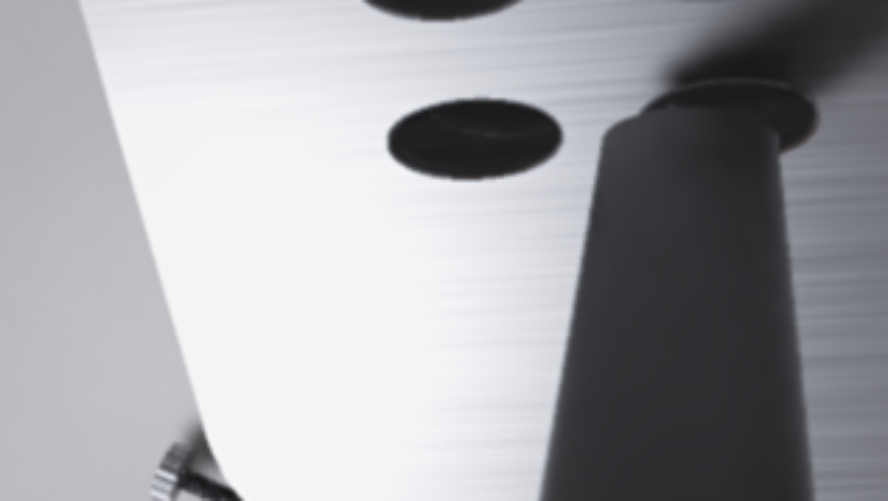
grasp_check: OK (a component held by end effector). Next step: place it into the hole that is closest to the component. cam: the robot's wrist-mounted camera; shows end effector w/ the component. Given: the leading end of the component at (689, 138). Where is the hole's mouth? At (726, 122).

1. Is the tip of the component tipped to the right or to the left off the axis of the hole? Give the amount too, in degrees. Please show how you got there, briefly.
Tip at (689, 138)
50 mm back along its center line: (682, 352)
If it were straight, that would be at (624, 310)
The difference has a component of 55.9 px to the right
At about 13.01 px/mm, that's 55.9 / 13.01 = 4.3 mm
Its tail end leans asin(4.3 / 50) = 5° that way, so its tip points to the left
Answer: Left, 5°
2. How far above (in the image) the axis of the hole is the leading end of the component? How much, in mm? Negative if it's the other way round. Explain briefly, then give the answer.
Tip at (689, 138), hole at (726, 122)
Gap along the axis ≈ 7.4 mm
Pushed straight in, it lands at (696, 120)
Its miss has a component of 1.2 px toward the top of the picture
Scale that way ≈ 9.7 px/mm
Offset = 1.2 / 9.7 = 0.1 mm
Answer: 0.1
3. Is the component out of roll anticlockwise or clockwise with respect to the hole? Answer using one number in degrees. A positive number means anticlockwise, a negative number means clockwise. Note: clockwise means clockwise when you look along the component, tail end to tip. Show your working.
Across its tip, its midline runs from (615, 138) to (764, 138)
Matched to the hole, that would run from (616, 145) to (764, 131)
So it's rolled about 5° clockwise
Answer: -5
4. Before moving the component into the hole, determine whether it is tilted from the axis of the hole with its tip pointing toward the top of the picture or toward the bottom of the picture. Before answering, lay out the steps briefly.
Tip at (689, 138)
50 mm back along its center line: (682, 352)
If it were straight, that would be at (624, 310)
The difference has a component of 41.1 px toward the bottom of the picture
At about 12.55 px/mm, that's 41.1 / 12.55 = 3.3 mm
Its tail end leans asin(3.3 / 50) = 4° that way, so its tip points toward the top of the picture
Answer: Up
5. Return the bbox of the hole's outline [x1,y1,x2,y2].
[639, 83, 814, 161]
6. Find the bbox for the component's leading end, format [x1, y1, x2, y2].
[615, 115, 764, 161]
